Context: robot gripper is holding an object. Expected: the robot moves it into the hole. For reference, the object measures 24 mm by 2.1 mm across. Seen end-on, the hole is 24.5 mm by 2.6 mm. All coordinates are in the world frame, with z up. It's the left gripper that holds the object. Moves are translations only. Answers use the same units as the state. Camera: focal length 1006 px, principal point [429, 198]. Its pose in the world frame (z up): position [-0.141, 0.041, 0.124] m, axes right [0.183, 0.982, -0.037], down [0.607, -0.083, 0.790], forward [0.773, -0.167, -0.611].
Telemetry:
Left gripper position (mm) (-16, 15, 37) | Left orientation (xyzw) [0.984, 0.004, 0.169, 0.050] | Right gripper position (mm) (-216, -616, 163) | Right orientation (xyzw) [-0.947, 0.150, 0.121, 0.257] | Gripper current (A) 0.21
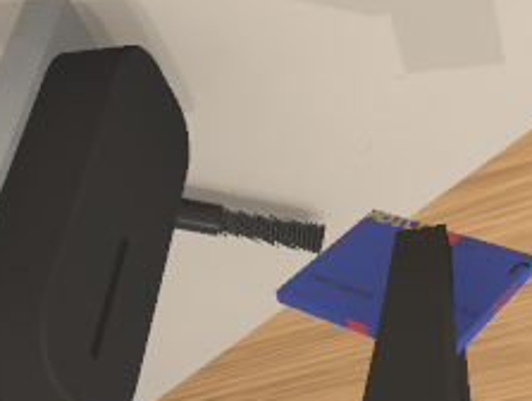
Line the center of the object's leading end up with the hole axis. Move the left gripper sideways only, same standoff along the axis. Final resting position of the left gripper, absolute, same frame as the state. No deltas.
(-7, 15, 36)
